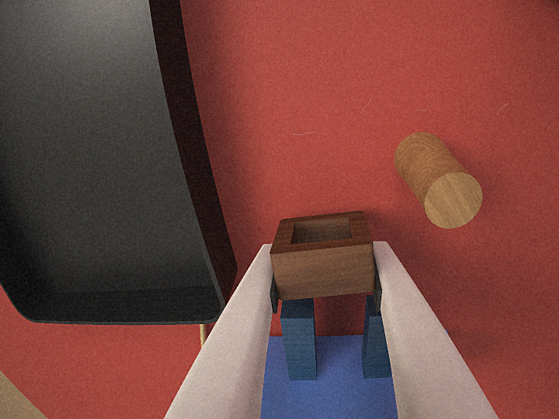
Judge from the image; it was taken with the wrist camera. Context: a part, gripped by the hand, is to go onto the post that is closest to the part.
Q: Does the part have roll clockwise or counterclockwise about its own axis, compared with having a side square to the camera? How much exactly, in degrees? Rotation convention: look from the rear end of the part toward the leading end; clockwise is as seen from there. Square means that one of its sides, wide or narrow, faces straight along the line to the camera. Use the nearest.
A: Clockwise, 3°
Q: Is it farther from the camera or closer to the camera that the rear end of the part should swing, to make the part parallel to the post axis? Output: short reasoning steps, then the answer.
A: If it were straight, the part would be seen about 53° from end-on
It's seen about 61° from end-on
Its rear end leans 61 - 53 = 8° farther from the camera, so its leading end points closer to the camera
So: Closer
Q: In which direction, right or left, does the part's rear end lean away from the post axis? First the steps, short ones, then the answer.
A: Leading end at (326, 273)
20 mm back along its center line: (321, 231)
If it were straight, that would be at (325, 234)
The difference has a component of 4.1 px left
At about 2.42 px/mm, that's 4.1 / 2.42 = 1.7 mm
Its rear end leans asin(1.7 / 20) = 5° that way, so its leading end points right
So: Left
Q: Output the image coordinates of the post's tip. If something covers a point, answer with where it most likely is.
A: (297, 307)
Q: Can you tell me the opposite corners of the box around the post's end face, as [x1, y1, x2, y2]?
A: [280, 296, 313, 318]
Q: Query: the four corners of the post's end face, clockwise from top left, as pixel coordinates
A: (282, 296), (313, 296), (313, 318), (280, 318)
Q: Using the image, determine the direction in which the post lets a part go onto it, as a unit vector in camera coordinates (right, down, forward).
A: [0.01, 0.84, 0.54]
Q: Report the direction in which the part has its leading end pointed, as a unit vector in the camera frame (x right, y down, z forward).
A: [0.11, 0.91, 0.40]
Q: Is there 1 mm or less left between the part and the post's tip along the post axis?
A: No
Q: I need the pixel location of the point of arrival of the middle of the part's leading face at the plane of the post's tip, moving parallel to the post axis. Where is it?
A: (327, 307)
